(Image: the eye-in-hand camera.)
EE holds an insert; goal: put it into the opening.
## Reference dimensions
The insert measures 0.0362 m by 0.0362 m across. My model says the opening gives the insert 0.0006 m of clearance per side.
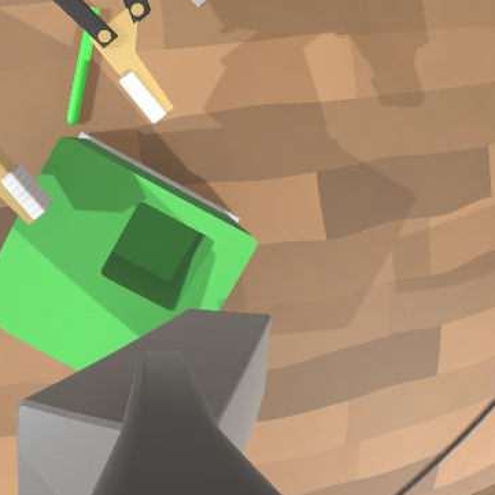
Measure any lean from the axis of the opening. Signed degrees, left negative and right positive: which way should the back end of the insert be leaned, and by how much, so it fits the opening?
+16°

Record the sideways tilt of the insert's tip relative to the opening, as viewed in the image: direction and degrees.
Right, 16°

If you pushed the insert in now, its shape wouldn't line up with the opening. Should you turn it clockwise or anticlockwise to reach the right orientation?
Turn it clockwise.

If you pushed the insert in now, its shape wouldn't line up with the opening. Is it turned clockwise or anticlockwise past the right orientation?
It's turned anticlockwise past it.

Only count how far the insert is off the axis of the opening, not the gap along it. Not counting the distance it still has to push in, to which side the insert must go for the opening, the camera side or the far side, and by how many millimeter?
To the camera side, 43.8 mm.

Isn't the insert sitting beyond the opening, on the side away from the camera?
Yes

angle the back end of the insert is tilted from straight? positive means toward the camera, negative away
+15°

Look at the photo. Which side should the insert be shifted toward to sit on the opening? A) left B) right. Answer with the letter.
A
